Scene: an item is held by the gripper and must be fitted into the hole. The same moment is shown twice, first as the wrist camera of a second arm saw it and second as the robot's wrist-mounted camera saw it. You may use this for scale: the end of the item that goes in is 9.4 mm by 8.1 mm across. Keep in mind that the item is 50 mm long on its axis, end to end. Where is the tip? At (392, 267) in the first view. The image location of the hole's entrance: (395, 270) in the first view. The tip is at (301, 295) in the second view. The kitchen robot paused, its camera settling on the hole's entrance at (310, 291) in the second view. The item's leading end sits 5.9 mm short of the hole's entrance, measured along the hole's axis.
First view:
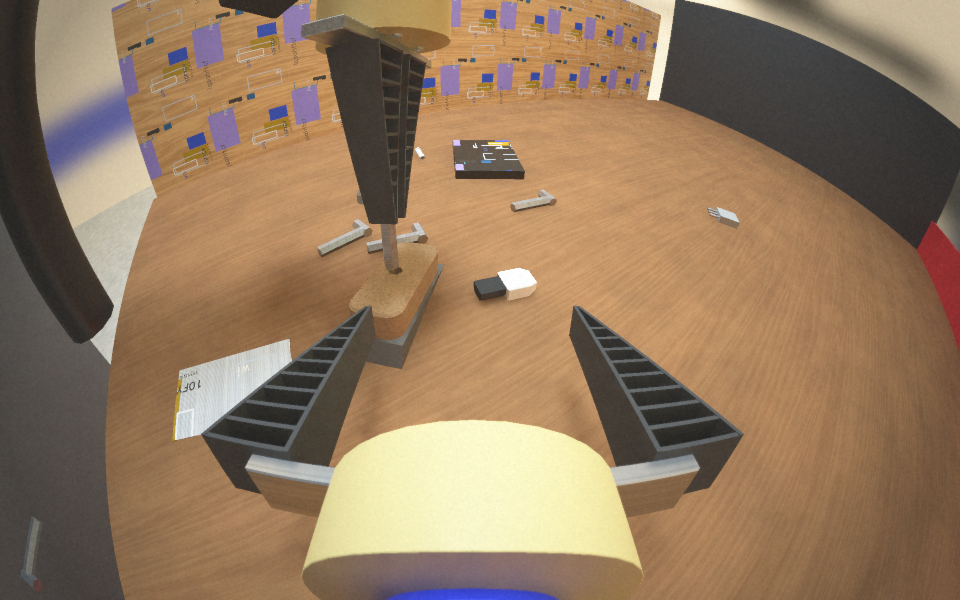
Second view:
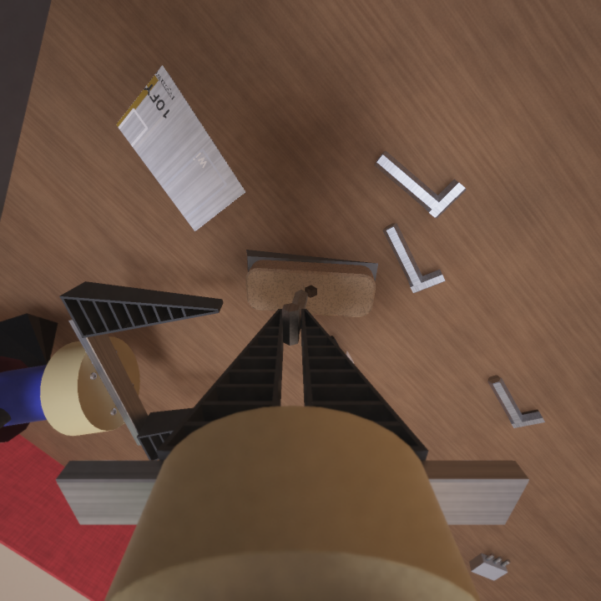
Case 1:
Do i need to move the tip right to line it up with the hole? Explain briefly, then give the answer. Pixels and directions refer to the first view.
Tip at (392, 267), hole at (395, 270)
Gap along the axis ≈ 5.9 mm
Pushed straight in, it lands at (392, 275)
Its miss has a component of 3.1 px left
Scale that way ≈ 1.59 px/mm
Offset = 3.1 / 1.59 = 1.9 mm
Answer: yes
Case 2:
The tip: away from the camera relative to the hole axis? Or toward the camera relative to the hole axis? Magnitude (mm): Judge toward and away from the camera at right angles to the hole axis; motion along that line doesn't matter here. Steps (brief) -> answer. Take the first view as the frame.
The first view: tip at (392, 267), hole at (395, 270)
The second view: tip at (301, 295), hole at (310, 291)
Let g be the gap along the axis, d the offset away from the first view's camera, and s the offset to the right in the first view
s ≈ -1.9 mm
In the first view it looks 2.3 mm out along the axis: 0.86 g + 0.5 d = 2.3
In the second view it looks -5.7 mm across the axis (right is positive): 0.88 d + 0.47 s = -5.7
Solving: g = 5.9 mm, d = -5.5 mm
Answer: 5.5 mm toward
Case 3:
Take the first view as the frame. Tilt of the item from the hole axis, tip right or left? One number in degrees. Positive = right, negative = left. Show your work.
Tip at (392, 267)
20 mm back along its center line: (389, 237)
If it were straight, that would be at (390, 237)
The difference has a component of 1.0 px left
At about 1.71 px/mm, that's 1.0 / 1.71 = 0.6 mm
Its rear end leans asin(0.6 / 20) = 2° that way, so its tip points right
Answer: 2
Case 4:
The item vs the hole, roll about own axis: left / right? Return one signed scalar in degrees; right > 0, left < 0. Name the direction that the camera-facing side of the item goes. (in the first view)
1
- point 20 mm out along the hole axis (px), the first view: (393, 242)
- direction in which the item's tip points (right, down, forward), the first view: [-0.03, 0.81, 0.59]
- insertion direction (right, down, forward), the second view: [0.12, -0.48, 0.87]
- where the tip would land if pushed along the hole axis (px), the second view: (302, 291)
